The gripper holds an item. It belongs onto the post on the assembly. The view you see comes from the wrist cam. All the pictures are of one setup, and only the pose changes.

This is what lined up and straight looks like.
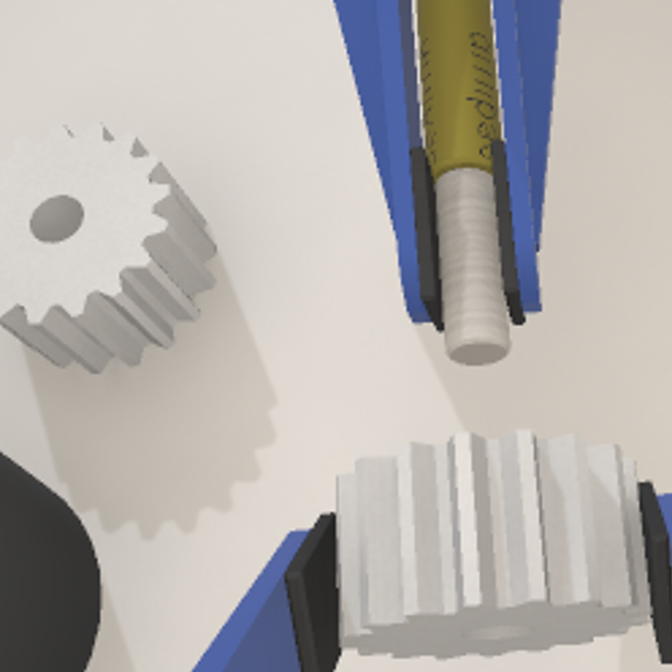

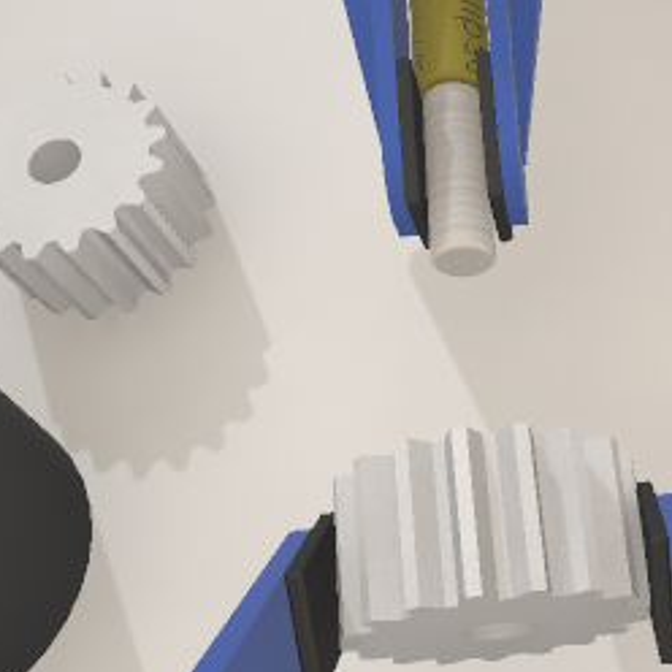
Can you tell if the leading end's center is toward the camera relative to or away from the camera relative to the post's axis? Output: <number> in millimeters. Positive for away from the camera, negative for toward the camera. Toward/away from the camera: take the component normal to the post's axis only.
6
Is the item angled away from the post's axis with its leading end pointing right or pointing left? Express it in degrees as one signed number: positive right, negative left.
-2
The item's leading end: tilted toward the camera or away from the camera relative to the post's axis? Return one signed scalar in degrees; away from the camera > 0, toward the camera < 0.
0
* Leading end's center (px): (484, 480)
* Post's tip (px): (463, 262)
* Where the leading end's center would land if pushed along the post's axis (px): (472, 285)
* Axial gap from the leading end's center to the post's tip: 27 mm

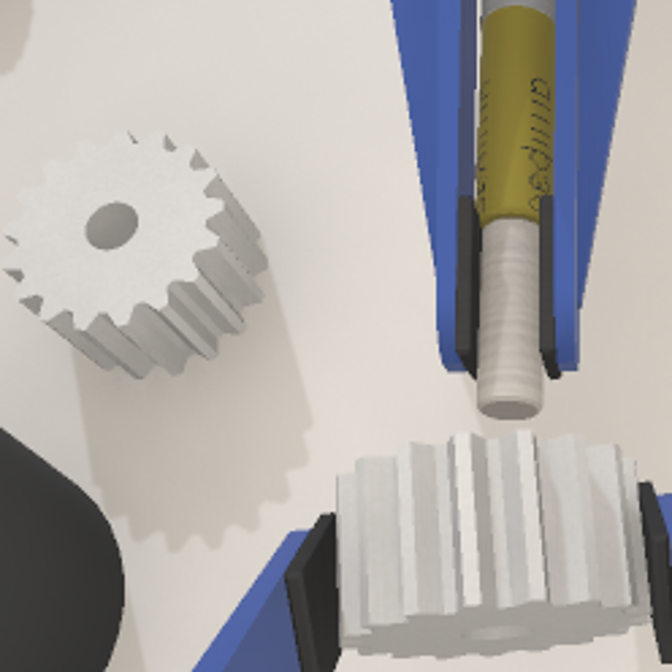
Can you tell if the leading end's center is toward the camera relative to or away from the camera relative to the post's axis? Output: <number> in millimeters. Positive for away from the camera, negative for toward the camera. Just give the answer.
0
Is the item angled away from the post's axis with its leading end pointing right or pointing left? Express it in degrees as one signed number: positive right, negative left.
-6
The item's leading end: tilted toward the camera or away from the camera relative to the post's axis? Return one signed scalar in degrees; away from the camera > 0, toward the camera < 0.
1
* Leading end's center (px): (487, 480)
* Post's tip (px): (509, 410)
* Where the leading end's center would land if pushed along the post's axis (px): (489, 411)
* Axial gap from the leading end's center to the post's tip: 9 mm

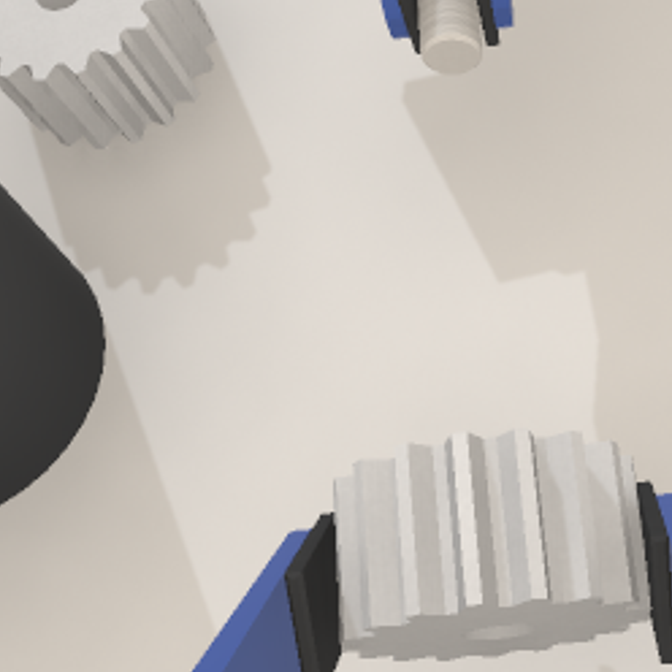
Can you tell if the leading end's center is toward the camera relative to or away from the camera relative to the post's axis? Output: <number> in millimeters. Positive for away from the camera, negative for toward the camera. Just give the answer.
5
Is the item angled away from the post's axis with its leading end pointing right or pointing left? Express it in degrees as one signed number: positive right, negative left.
-1
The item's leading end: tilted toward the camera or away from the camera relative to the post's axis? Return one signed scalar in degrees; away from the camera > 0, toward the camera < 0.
0
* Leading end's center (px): (485, 480)
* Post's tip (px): (452, 57)
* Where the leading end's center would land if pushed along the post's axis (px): (457, 83)
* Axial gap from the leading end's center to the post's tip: 58 mm

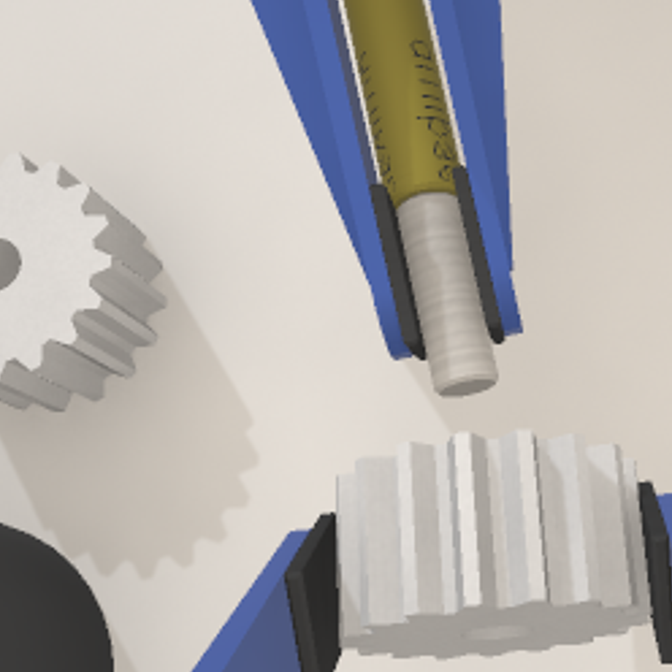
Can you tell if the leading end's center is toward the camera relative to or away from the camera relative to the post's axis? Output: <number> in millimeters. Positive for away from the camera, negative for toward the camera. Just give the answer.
-2
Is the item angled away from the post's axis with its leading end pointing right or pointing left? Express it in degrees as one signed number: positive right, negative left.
8
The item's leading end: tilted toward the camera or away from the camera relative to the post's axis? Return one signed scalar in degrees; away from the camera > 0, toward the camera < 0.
8
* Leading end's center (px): (487, 480)
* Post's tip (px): (467, 388)
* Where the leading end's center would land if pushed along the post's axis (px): (466, 384)
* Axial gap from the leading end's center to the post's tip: 12 mm

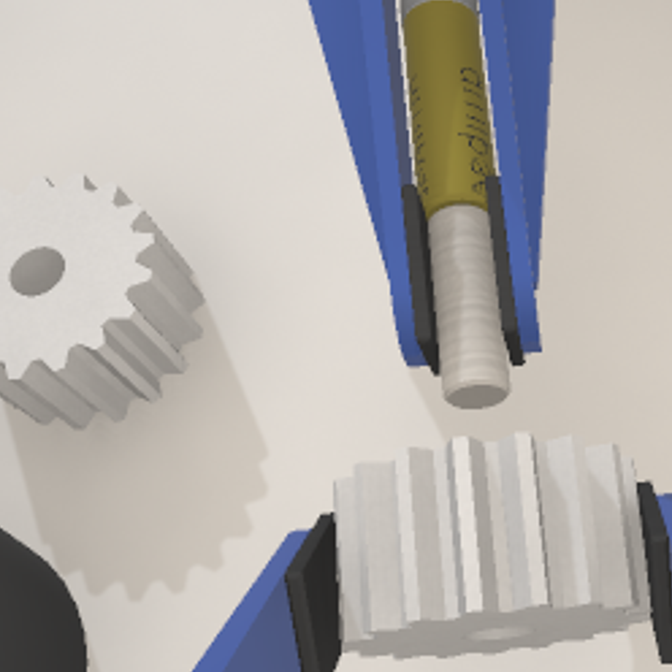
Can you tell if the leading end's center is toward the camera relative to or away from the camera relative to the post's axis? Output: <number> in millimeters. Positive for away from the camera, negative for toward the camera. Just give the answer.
4
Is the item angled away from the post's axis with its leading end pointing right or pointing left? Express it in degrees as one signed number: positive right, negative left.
0
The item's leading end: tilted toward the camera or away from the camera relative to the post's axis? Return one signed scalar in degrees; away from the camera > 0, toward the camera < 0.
-4
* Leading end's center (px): (485, 480)
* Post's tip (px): (477, 397)
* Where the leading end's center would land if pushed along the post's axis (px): (478, 410)
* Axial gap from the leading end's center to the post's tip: 9 mm

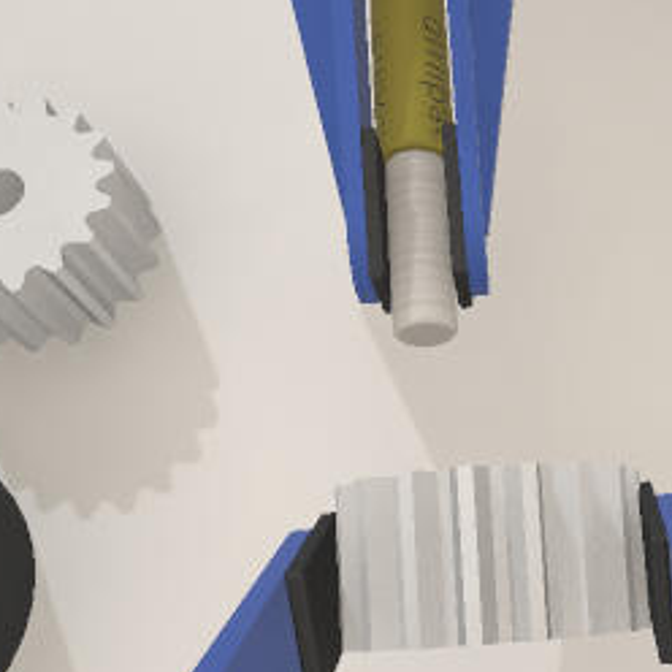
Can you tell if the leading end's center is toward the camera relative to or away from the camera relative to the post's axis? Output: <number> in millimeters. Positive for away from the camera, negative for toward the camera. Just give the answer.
-2
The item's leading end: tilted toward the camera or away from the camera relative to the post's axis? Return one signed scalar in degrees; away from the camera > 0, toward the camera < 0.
-11
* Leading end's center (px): (488, 481)
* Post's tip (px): (425, 335)
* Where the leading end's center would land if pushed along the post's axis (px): (477, 325)
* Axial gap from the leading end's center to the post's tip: 21 mm
